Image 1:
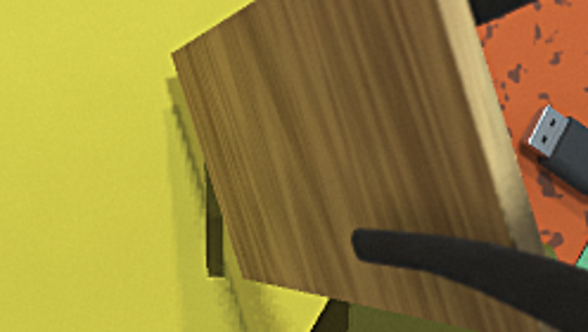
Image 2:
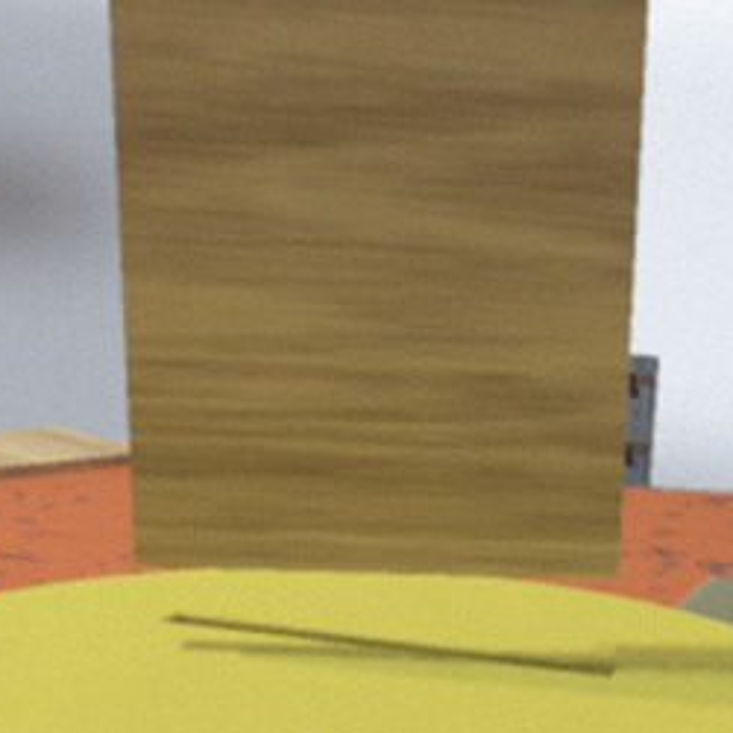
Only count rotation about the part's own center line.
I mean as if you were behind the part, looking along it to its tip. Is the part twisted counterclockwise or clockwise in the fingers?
counterclockwise
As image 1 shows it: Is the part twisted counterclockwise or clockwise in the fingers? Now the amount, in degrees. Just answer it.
counterclockwise, 17.5°
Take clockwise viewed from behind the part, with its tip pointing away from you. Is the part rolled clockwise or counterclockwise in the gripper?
counterclockwise
